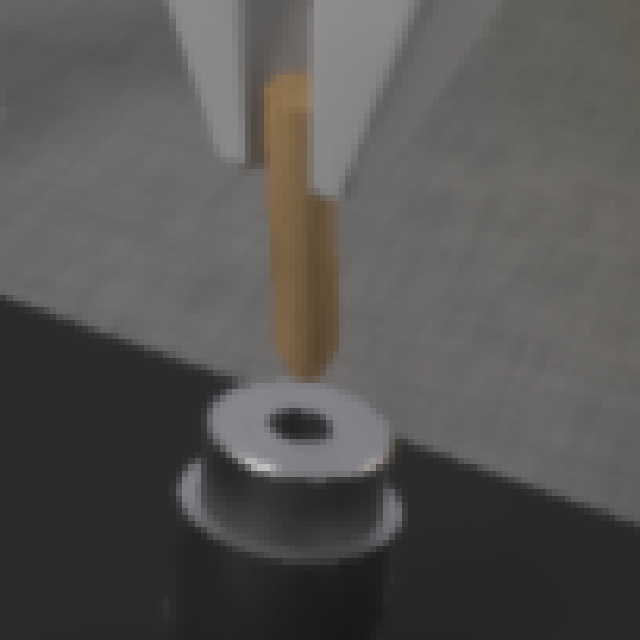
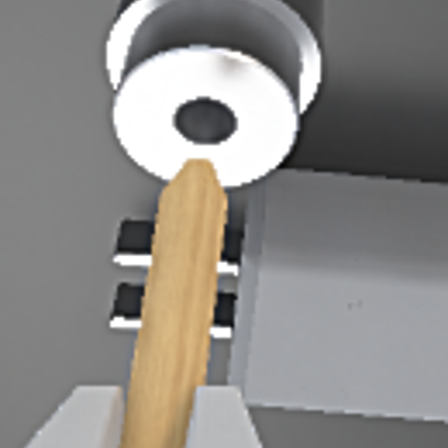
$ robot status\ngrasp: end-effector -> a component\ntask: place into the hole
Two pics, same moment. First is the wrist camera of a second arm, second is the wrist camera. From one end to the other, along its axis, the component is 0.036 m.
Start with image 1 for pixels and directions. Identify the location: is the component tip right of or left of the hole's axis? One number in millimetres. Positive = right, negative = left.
0.1

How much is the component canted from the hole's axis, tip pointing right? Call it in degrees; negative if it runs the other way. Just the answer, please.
8

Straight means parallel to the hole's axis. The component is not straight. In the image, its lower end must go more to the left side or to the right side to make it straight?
left

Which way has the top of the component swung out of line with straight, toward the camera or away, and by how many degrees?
Toward the camera, 11°

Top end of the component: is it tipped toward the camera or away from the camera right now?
toward
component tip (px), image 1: (308,373)
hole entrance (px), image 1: (300,425)
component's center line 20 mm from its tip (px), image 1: (302,220)
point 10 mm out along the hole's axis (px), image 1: (311,344)
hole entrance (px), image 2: (205,121)
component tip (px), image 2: (198,165)
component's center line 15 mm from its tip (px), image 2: (179,299)
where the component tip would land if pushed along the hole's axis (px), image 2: (205,121)
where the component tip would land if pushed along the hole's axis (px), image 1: (301,425)

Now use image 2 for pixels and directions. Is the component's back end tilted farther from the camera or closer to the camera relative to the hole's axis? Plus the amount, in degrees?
13 degrees farther
